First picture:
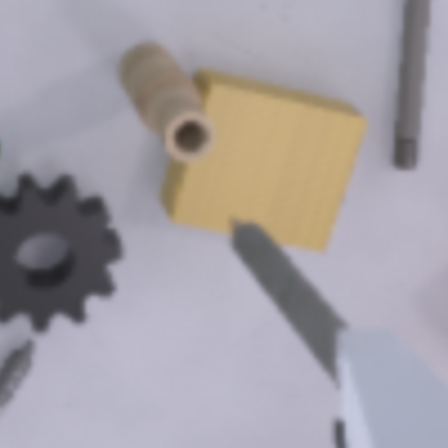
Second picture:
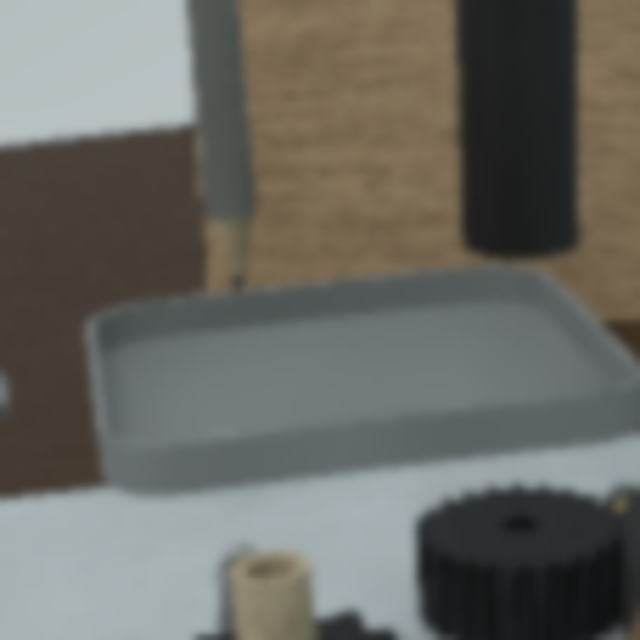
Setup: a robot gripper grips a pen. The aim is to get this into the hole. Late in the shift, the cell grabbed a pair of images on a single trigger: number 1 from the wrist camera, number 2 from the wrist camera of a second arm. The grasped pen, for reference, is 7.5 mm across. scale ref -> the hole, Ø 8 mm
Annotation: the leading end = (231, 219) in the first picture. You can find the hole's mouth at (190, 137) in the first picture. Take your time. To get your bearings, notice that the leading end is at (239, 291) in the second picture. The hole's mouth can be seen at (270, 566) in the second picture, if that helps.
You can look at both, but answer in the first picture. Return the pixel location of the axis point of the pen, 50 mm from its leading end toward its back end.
(313, 318)

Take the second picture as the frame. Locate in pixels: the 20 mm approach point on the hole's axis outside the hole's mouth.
(259, 447)

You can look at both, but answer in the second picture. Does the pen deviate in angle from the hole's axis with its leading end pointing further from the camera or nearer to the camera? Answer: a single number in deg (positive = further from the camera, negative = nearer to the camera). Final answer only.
3

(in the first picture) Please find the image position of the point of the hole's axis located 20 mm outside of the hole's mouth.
(209, 165)

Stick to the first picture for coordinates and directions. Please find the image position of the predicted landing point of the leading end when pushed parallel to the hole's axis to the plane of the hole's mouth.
(188, 150)

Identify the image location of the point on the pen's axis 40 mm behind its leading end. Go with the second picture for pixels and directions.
(214, 27)

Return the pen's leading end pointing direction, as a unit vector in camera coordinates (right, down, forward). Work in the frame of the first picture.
[-0.24, -0.24, 0.94]

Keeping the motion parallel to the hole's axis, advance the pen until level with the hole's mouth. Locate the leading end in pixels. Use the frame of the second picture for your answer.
(262, 559)

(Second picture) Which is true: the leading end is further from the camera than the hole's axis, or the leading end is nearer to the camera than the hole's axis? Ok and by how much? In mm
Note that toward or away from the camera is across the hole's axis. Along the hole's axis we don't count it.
further, 3 mm

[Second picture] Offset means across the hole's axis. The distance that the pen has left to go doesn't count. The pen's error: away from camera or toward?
Away from the camera.
